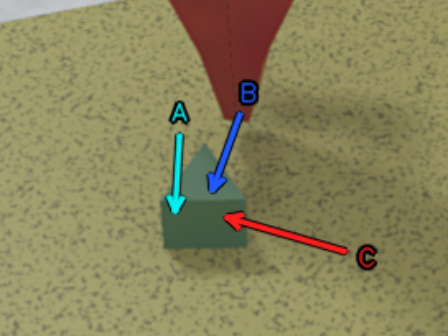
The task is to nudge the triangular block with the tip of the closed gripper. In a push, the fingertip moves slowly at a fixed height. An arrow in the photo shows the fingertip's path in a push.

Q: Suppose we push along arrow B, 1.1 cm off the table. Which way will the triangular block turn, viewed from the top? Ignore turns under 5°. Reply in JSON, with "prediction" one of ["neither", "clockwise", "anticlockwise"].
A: {"prediction": "anticlockwise"}
